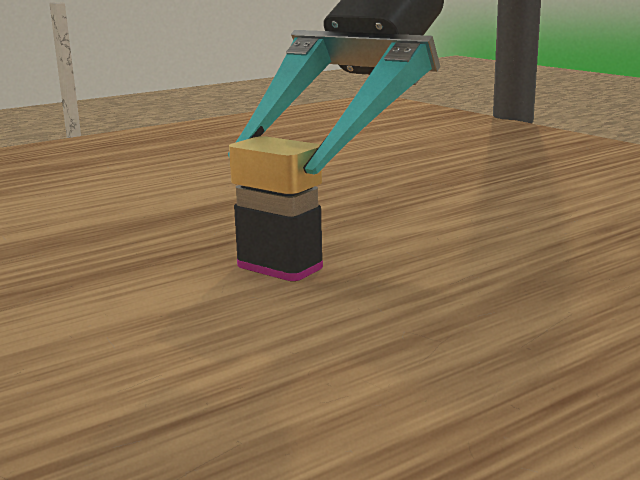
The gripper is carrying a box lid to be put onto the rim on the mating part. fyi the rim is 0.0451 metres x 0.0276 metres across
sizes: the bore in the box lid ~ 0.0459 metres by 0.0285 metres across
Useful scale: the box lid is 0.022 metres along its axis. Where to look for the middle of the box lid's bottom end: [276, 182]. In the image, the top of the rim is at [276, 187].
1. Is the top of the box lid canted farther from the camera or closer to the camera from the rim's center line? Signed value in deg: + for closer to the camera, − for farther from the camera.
0
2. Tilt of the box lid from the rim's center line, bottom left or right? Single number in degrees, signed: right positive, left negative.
0
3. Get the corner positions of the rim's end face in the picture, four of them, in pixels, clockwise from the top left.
[232, 187], [262, 176], [320, 187], [291, 198]
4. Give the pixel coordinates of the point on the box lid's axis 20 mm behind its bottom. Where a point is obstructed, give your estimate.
[274, 149]
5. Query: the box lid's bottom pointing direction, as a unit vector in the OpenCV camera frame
[0.02, 0.94, 0.33]
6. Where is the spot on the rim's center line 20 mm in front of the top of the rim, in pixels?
[275, 154]
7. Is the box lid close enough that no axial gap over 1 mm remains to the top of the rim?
No
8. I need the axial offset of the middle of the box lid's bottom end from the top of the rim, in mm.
3 mm
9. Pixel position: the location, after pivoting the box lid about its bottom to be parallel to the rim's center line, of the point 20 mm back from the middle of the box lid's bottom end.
[274, 149]
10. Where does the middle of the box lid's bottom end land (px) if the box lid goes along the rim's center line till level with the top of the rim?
[276, 187]
